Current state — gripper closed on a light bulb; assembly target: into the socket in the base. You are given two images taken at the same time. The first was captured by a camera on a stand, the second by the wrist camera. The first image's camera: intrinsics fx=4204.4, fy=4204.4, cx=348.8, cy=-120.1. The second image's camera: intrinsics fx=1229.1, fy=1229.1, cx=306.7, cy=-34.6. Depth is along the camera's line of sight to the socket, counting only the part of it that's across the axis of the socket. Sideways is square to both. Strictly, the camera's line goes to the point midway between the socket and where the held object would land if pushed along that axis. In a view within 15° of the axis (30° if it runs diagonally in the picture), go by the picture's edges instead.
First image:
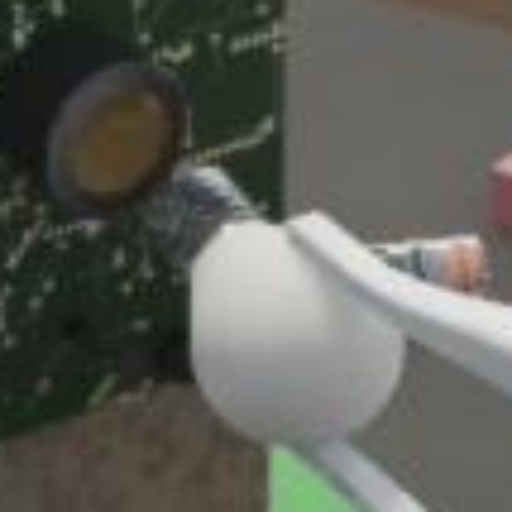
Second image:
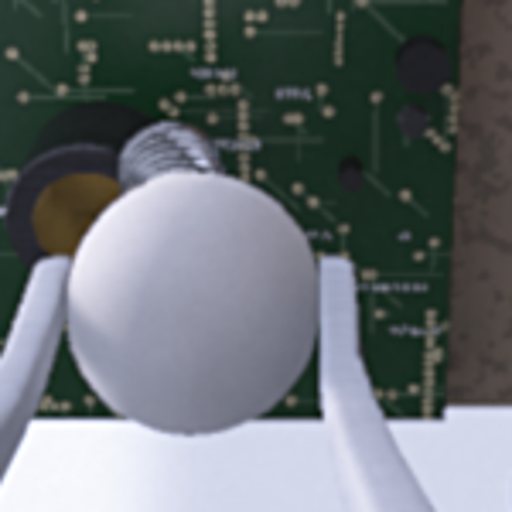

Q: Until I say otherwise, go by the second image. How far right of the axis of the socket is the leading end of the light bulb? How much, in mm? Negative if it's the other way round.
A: 8.6
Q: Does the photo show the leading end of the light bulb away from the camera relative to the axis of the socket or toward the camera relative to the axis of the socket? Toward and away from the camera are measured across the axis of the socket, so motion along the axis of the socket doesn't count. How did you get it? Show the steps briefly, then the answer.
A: The second image: leading end at x=169, y=164, socket at x=88, y=222
The first image: leading end at x=185, y=202, socket at x=118, y=142
Let g be the gap along the axis, d the offset away from the second image's camera, and s the offset to the right in the second image
s ≈ 8.6 mm
In the second image it looks -10.6 mm out along the axis: 0.52 g + 0.85 d - 0.04 s = -10.6
In the first image it looks 12.5 mm out along the axis: 0.67 g - 0.64 d + 0.38 s = 12.5
Solving: g = 1.4 mm, d = -12.9 mm
Final answer: toward
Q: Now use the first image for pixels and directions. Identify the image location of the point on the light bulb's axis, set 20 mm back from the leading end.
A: x=256, y=289
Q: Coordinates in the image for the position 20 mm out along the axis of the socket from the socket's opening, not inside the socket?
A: x=197, y=203
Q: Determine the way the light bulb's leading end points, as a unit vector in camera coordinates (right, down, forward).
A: [-0.51, -0.55, 0.66]
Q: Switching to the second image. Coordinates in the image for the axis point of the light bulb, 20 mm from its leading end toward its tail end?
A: x=184, y=246
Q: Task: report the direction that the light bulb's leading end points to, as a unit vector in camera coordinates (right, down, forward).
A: [-0.20, -0.35, 0.91]
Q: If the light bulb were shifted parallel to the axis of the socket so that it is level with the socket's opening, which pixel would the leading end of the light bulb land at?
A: x=170, y=159
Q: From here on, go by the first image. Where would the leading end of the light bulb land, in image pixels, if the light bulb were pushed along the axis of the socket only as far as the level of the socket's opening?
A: x=179, y=197
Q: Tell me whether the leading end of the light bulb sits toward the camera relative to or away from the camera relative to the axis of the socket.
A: away
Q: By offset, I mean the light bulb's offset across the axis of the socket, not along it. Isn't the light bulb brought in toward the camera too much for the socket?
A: No
